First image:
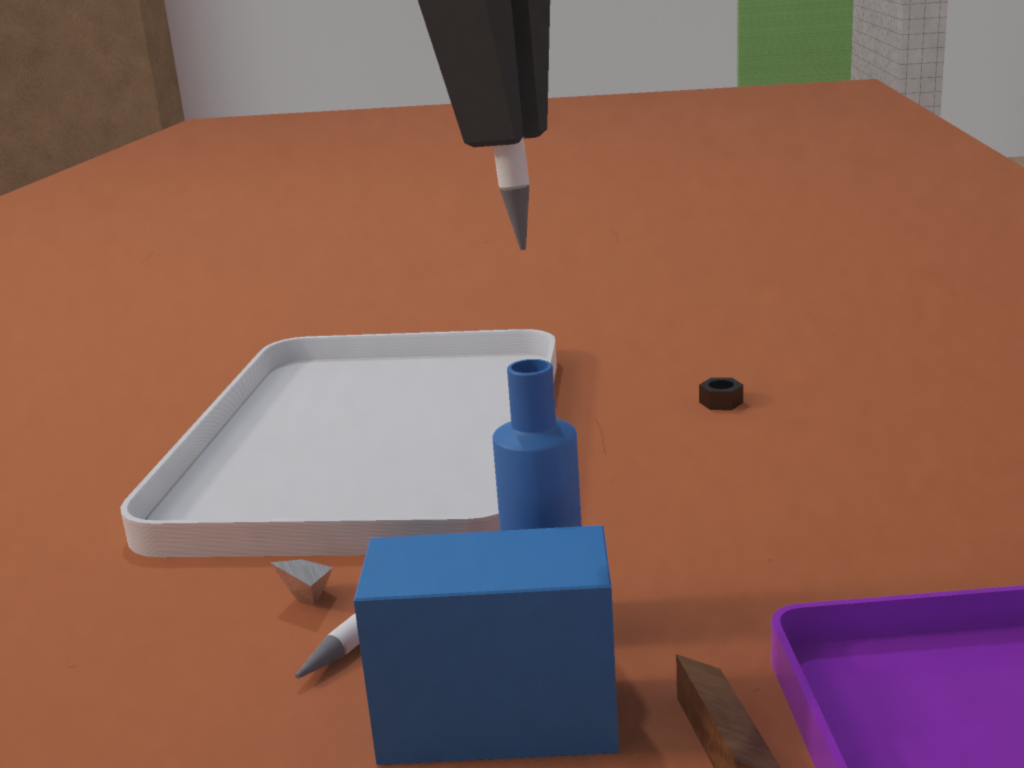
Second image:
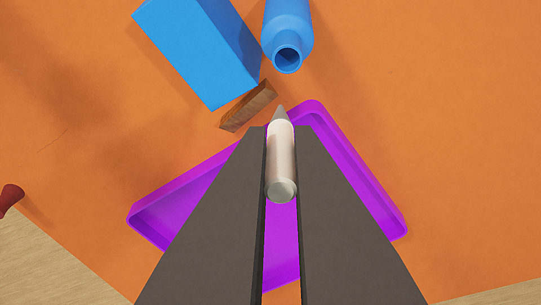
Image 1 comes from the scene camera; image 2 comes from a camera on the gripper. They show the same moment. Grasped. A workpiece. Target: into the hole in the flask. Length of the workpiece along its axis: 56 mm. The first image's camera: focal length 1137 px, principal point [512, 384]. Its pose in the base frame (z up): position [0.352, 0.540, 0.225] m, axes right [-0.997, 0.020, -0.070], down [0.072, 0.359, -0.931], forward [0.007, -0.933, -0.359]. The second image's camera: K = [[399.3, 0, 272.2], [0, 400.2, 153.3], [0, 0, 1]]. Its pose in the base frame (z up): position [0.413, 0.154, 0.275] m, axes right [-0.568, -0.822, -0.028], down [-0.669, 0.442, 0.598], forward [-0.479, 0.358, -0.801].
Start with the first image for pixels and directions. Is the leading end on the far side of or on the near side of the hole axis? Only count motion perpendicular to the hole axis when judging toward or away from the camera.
Near side
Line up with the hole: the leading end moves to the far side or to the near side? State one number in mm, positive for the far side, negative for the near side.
3.6
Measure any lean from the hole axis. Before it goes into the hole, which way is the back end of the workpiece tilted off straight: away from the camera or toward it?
The back end is tilted 3° away from the camera.
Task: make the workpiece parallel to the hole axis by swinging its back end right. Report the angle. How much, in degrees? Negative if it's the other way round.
4
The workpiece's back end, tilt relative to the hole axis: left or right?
Left
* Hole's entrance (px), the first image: [529, 366]
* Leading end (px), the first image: [523, 249]
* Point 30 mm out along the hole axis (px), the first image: [523, 276]
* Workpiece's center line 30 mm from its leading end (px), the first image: [509, 151]
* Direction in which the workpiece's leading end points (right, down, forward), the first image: [0.14, 0.94, 0.30]
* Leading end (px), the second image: [280, 106]
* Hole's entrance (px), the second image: [287, 59]
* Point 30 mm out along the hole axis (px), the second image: [287, 89]
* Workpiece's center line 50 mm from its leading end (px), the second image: [280, 180]
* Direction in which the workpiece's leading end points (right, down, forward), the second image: [0.02, -0.52, 0.85]
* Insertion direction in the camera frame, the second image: [0.03, -0.60, 0.80]
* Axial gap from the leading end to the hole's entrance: 39.5 mm
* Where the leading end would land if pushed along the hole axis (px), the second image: [281, 64]
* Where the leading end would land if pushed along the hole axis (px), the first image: [531, 370]
